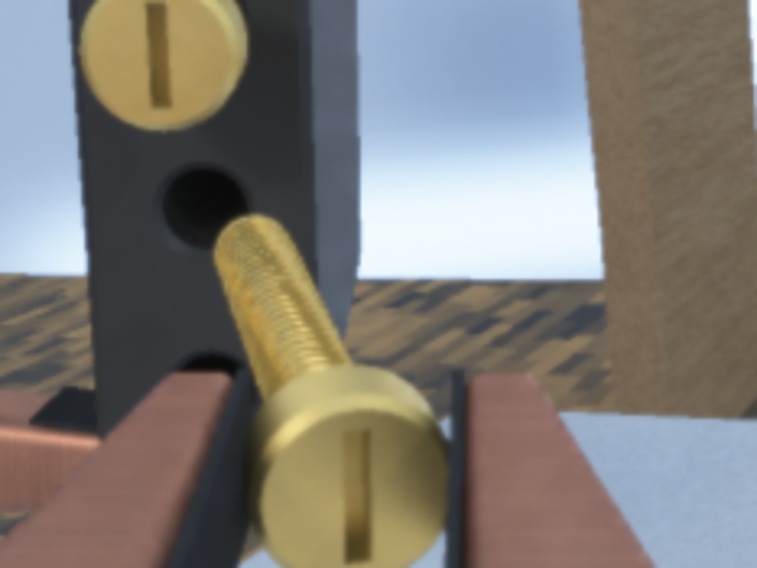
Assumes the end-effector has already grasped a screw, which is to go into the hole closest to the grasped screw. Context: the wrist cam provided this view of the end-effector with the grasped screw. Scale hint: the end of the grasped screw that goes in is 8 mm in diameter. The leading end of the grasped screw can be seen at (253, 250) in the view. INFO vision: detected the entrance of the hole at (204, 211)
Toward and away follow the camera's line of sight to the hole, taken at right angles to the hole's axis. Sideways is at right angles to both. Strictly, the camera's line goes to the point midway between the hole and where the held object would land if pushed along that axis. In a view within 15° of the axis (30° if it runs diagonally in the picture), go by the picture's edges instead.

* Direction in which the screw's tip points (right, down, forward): [-0.26, -0.29, 0.92]
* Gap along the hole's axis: 16.8 mm
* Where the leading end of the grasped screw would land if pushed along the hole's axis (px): (272, 202)
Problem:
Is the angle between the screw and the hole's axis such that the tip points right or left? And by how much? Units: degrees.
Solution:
Left, 13 degrees
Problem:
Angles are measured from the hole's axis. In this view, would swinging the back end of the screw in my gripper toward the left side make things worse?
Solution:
No
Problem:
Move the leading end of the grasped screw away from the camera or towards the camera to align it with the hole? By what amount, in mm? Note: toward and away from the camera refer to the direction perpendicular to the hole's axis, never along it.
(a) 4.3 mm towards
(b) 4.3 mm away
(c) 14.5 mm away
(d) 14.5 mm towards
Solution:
b
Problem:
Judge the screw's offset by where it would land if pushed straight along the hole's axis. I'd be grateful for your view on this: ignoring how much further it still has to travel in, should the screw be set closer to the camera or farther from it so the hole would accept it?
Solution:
farther
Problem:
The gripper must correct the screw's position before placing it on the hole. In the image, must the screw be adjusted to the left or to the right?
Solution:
To the left
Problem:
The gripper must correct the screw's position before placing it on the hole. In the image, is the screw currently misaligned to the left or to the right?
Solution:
To the right
